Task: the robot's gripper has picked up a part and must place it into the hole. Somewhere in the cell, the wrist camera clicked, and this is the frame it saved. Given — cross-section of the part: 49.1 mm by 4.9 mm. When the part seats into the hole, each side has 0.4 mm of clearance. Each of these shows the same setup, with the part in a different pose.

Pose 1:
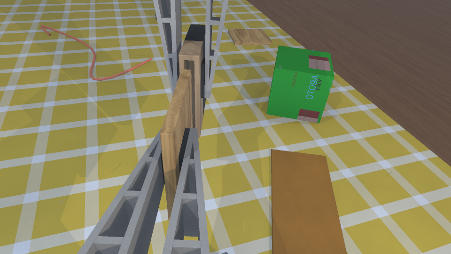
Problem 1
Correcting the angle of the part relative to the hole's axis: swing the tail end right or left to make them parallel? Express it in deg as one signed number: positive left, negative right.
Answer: 0
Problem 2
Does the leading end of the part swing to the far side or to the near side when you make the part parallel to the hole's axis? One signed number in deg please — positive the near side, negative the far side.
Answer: 0
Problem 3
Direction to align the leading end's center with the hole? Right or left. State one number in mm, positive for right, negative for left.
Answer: 0
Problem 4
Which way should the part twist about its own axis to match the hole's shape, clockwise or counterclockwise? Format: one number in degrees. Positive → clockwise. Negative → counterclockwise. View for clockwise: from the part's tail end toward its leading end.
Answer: 0
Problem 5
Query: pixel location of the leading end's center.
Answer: (187, 109)
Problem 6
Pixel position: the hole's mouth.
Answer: (190, 100)

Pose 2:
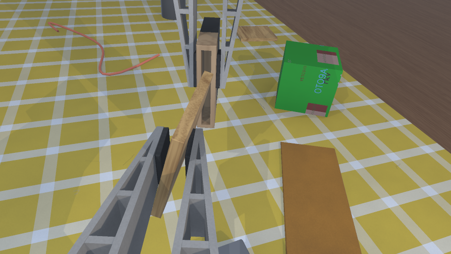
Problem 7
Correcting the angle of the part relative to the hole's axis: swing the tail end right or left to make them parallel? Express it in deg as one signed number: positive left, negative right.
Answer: -7
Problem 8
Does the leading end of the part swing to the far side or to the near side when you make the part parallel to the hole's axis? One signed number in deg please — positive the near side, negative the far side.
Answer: -3
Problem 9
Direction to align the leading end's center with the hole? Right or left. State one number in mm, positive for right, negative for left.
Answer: 3
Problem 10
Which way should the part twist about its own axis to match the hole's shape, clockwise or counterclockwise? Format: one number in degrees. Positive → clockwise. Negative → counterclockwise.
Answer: -16
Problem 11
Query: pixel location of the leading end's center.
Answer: (197, 109)
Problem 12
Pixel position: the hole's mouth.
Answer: (205, 90)

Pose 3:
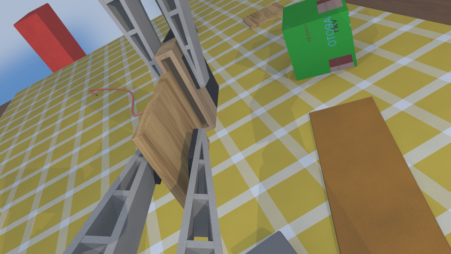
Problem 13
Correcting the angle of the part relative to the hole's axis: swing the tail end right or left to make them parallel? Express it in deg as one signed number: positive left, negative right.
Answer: 0
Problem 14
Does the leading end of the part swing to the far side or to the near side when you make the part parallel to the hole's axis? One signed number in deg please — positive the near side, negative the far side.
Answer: 0
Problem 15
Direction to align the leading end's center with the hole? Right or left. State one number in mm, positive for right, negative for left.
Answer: -2
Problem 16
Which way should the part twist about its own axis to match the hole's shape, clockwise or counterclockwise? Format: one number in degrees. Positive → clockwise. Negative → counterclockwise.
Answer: 0
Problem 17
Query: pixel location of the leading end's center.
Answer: (187, 109)
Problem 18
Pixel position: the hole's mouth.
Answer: (186, 95)

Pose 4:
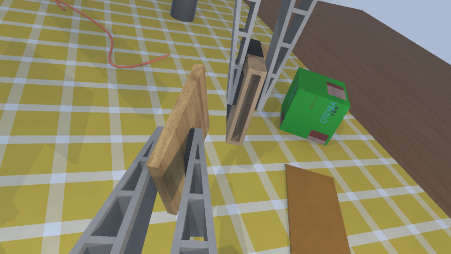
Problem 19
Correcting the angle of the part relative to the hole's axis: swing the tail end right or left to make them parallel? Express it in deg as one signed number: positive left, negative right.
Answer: -13
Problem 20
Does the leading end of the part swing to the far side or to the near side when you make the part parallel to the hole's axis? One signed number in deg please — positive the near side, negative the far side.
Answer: -20
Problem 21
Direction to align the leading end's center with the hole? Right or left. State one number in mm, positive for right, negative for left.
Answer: 24
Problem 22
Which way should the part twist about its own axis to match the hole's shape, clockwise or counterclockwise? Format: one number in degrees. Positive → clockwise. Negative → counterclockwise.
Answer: 11
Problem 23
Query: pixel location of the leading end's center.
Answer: (203, 98)
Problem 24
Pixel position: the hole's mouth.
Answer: (244, 110)

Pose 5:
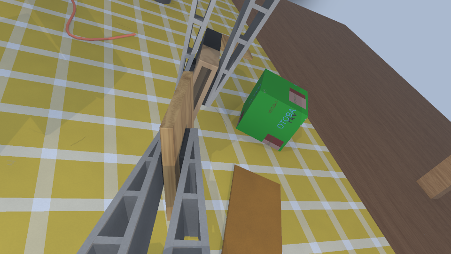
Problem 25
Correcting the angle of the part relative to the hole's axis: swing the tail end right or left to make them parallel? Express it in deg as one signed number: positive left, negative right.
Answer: -2
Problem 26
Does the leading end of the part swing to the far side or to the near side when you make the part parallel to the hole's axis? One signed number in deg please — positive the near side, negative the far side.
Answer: 3
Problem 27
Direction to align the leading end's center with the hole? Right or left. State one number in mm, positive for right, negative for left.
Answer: 0
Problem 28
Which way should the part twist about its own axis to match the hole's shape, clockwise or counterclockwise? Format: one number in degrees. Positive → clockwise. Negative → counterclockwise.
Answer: 21
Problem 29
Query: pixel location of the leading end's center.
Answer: (189, 112)
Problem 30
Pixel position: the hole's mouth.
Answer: (191, 104)

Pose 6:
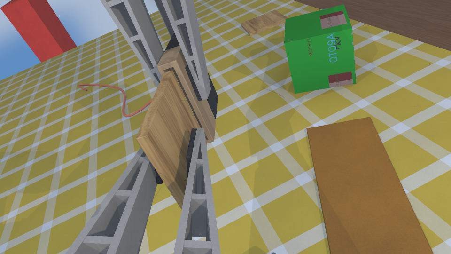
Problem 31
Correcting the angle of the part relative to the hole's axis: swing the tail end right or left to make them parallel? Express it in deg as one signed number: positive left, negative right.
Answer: 0
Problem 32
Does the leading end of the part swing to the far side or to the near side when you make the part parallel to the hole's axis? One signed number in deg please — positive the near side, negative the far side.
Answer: 0
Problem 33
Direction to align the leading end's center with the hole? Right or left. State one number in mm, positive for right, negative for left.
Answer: 0
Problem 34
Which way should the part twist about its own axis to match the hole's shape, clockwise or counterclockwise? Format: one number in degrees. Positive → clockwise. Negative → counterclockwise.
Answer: 0
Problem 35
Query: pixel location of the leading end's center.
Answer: (187, 109)
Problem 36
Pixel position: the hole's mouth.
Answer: (187, 107)

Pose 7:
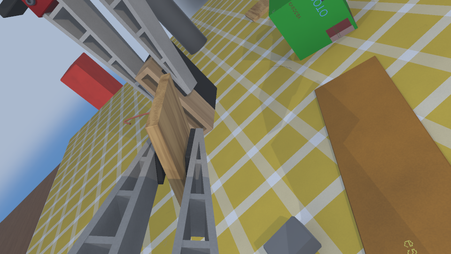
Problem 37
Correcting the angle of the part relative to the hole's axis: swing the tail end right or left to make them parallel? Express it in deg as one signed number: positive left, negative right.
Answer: 4
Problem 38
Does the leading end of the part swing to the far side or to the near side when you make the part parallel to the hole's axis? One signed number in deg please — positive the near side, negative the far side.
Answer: 7
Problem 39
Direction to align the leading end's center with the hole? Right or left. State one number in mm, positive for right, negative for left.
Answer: -4
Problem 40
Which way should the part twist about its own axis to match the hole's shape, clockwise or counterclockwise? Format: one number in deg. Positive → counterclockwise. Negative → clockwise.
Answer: 27
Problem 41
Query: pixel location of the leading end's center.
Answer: (180, 113)
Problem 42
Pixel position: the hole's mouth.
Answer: (175, 105)

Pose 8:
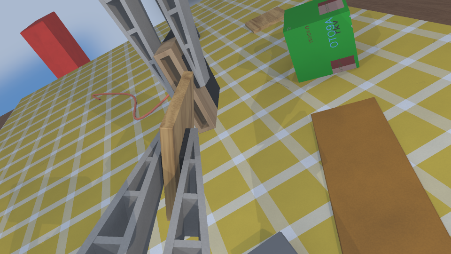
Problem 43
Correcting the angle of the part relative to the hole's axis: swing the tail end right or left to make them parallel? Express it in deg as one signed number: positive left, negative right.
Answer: -1
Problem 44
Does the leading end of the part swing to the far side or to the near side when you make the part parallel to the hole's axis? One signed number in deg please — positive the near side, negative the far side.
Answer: 2
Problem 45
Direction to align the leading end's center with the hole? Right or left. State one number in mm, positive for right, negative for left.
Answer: -4
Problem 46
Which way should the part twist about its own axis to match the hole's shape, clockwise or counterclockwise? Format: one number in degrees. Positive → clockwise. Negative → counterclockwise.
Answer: -27
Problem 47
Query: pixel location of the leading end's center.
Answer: (189, 112)
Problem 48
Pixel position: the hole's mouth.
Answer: (186, 95)
